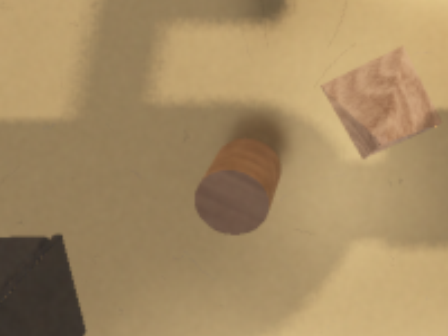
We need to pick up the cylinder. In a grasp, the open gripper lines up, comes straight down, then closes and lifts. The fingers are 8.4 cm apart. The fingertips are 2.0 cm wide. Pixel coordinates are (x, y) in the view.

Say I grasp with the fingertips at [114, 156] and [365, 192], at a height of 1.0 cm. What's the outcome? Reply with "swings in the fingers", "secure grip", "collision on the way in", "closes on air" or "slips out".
secure grip
